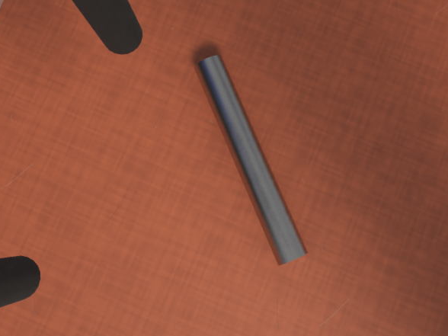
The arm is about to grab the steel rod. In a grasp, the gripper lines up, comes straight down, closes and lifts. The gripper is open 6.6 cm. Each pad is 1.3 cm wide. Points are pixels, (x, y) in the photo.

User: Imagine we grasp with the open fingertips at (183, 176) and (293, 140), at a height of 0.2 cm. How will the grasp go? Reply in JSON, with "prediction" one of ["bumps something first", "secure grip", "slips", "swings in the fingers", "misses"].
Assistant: {"prediction": "secure grip"}
